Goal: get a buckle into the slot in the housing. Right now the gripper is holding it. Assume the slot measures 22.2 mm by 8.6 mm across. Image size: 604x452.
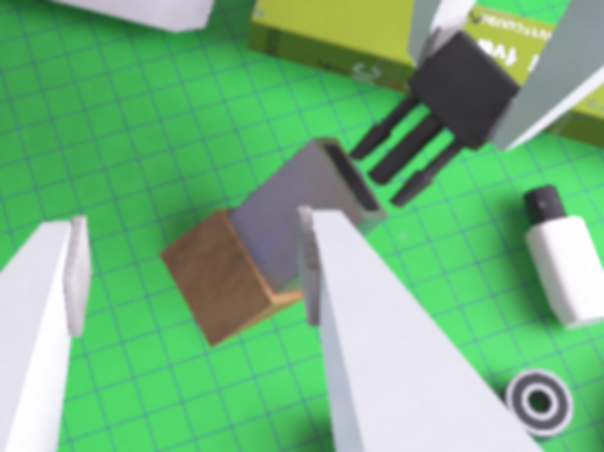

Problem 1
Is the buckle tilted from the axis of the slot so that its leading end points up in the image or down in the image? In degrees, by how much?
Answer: Down, 3.5 degrees
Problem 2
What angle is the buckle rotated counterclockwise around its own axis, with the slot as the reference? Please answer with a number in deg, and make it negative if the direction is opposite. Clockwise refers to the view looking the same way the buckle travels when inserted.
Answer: 0.8
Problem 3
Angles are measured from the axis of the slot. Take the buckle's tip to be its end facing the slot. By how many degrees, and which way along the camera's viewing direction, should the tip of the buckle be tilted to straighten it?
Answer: 13.4° away from the camera
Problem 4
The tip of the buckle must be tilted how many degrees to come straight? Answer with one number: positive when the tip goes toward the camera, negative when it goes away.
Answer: -13.4°
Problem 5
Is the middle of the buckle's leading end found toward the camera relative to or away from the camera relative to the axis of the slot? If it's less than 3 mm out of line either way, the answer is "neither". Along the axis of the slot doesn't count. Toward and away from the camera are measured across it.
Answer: neither
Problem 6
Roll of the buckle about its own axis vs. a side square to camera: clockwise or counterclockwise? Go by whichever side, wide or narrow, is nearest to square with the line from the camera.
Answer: Clockwise
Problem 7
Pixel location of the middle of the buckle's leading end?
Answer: x=374, y=181
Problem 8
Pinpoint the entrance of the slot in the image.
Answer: x=350, y=176
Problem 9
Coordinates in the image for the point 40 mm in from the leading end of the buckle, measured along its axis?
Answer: x=487, y=71
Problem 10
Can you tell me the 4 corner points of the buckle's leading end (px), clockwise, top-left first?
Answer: x=346, y=153, x=356, y=156, x=402, y=208, x=392, y=206
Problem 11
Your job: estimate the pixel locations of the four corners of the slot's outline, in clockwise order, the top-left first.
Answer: x=320, y=143, x=337, y=143, x=381, y=210, x=365, y=212
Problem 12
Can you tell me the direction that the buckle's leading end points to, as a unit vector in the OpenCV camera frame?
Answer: [-0.67, 0.70, 0.24]
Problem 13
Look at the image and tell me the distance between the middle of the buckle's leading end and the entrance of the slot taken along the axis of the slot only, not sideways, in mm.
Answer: 5.0 mm
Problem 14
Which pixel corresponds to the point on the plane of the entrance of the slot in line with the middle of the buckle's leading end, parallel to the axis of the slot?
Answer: x=361, y=192
